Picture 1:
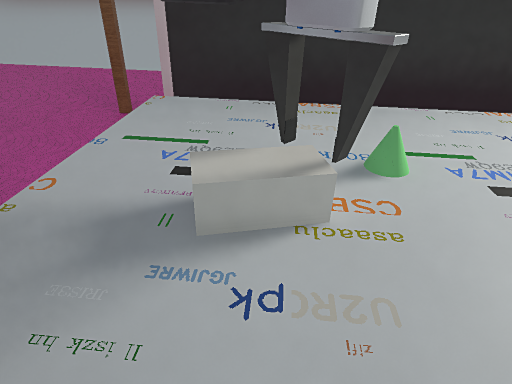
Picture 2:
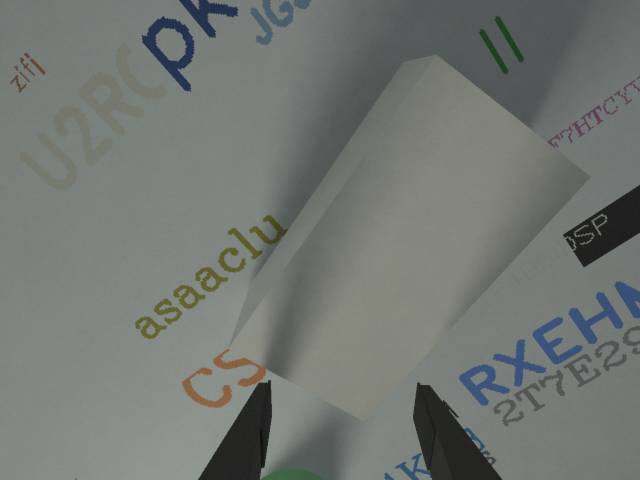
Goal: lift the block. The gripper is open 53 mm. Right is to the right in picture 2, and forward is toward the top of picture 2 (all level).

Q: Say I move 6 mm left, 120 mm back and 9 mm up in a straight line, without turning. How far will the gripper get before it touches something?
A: All the way
